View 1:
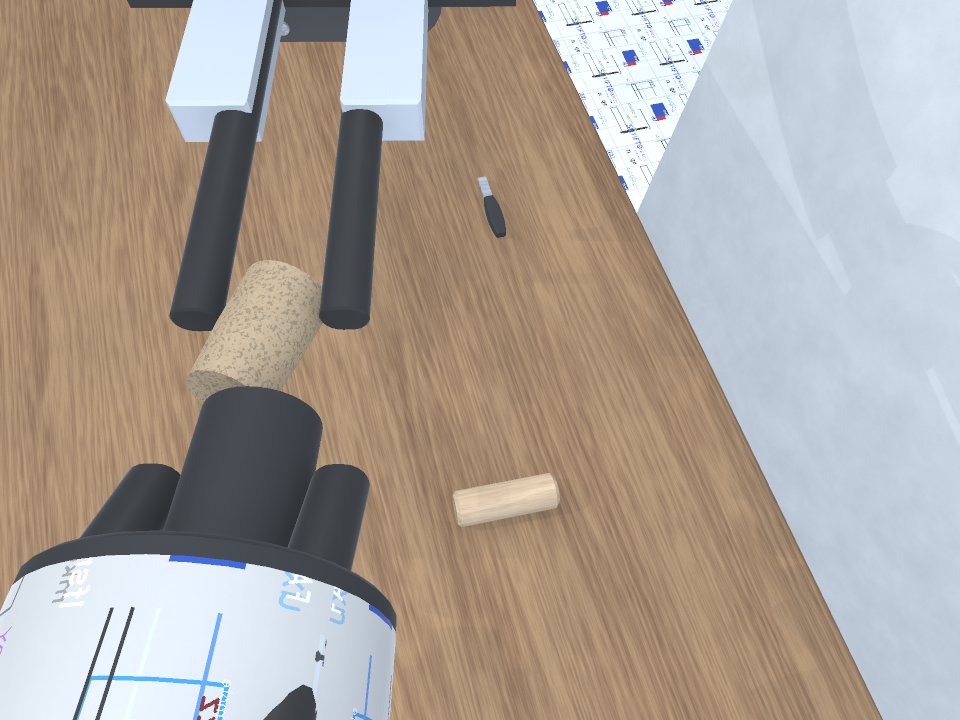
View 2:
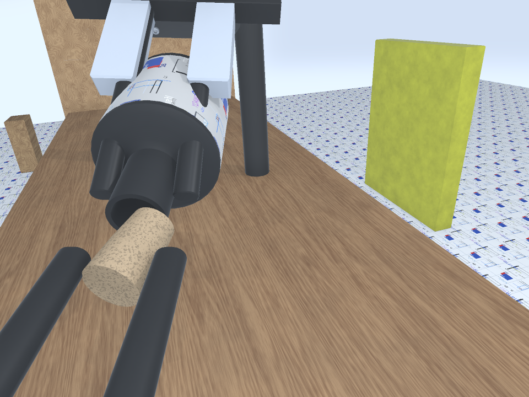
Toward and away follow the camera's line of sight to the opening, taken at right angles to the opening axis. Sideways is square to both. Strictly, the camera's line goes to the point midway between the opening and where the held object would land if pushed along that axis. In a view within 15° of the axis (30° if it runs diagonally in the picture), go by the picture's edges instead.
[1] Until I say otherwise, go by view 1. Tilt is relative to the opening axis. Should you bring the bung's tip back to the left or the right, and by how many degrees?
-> The right, 13°
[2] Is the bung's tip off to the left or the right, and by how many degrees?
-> The left, 13°
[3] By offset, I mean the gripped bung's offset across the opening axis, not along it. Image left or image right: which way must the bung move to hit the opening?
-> Image right
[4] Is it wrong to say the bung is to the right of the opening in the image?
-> Yes
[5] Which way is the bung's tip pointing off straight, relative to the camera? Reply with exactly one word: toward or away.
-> away
